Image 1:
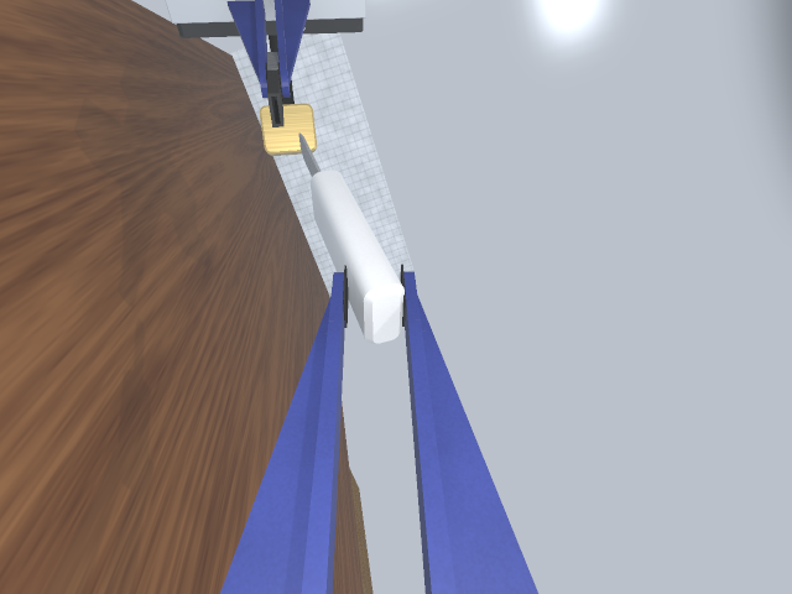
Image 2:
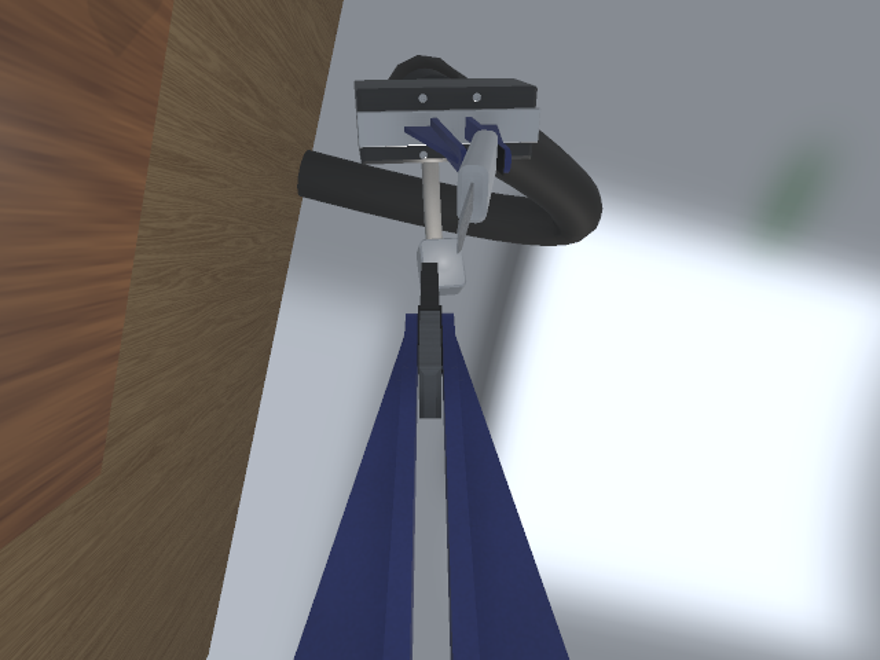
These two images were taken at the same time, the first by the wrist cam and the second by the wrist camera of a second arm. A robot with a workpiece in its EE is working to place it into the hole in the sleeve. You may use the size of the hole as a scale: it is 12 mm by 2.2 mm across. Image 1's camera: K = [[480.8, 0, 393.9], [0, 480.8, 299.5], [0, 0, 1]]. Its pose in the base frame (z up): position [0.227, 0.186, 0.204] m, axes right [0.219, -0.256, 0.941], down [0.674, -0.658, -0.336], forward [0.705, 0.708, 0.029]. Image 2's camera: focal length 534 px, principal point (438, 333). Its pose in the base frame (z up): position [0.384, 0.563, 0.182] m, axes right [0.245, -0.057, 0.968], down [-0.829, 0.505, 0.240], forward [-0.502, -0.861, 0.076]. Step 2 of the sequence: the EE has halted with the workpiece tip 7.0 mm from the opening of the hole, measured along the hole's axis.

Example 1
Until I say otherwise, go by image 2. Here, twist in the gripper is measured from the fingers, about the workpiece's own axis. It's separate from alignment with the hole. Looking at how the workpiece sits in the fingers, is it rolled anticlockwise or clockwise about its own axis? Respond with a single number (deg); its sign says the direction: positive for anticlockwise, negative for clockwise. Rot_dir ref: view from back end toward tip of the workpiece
0

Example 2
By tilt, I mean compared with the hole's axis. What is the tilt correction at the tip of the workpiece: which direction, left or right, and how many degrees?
Right, 9°

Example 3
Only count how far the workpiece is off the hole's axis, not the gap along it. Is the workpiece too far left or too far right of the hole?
right

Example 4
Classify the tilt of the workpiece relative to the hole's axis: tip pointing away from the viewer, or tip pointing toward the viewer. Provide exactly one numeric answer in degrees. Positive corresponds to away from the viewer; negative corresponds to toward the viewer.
0

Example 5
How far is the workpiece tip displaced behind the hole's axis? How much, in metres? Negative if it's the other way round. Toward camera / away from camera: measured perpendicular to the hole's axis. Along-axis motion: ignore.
-0.0108

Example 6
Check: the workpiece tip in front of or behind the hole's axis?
In front
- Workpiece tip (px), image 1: (300, 140)
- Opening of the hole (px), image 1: (275, 110)
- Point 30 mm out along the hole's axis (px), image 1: (276, 140)
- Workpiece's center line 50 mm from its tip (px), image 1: (327, 198)
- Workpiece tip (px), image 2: (457, 242)
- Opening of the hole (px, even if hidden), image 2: (429, 284)
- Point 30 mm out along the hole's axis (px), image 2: (429, 248)
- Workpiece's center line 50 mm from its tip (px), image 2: (472, 195)
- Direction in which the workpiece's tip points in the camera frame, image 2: [-0.15, 0.53, -0.84]
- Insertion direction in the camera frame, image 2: [0.02, 0.52, -0.85]
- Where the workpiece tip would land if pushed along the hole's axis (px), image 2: (458, 251)
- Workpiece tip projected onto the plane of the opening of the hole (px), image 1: (299, 134)

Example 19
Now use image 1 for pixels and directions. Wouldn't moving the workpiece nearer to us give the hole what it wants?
Yes

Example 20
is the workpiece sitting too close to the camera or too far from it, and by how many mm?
too far from the camera, 10.7 mm
